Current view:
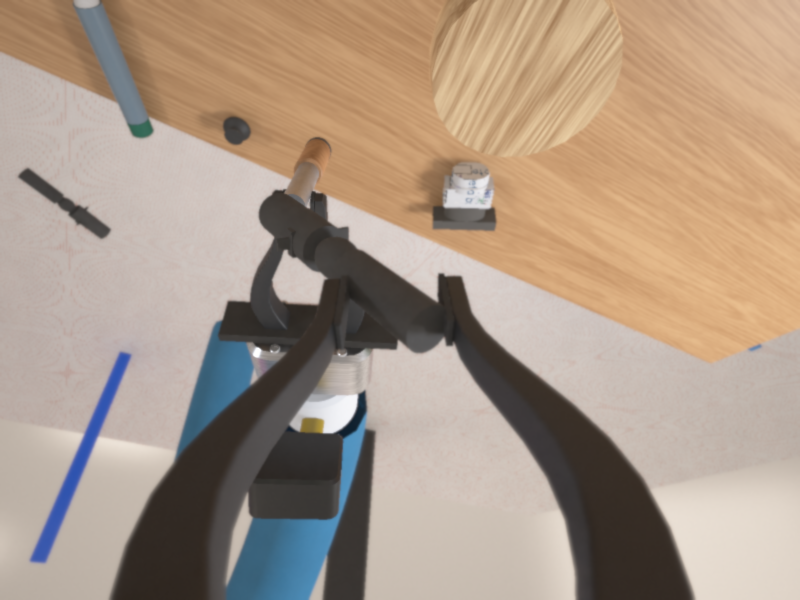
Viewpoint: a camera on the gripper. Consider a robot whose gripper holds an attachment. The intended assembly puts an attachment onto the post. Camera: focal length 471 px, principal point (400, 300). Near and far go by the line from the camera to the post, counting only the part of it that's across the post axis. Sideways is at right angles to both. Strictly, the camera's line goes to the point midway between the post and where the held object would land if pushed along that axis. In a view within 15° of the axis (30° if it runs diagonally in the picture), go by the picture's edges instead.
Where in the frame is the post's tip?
(292, 206)

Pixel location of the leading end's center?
(278, 213)

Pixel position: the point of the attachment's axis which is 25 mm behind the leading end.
(310, 238)

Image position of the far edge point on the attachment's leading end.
(272, 232)

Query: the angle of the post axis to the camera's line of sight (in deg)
24

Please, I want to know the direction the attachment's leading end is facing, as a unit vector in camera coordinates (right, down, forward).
[-0.57, -0.43, 0.69]

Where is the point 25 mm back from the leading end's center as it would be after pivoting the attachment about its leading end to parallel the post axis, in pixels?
(262, 244)

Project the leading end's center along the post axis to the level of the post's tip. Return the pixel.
(282, 205)

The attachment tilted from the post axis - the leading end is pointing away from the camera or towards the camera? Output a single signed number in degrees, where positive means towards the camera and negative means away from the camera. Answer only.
-19

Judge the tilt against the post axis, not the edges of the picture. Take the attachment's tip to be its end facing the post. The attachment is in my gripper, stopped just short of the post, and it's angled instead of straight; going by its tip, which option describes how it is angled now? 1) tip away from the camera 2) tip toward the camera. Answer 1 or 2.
1

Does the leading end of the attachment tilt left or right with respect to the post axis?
Left
